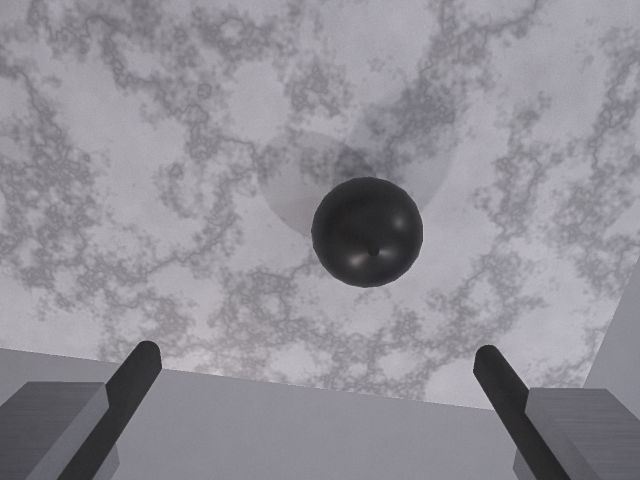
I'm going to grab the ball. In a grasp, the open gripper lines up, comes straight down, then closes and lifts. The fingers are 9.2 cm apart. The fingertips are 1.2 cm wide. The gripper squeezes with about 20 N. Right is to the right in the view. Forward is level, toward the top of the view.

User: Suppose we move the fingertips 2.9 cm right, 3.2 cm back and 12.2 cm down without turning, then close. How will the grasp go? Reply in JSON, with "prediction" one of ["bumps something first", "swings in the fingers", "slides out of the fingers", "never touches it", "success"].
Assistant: {"prediction": "slides out of the fingers"}
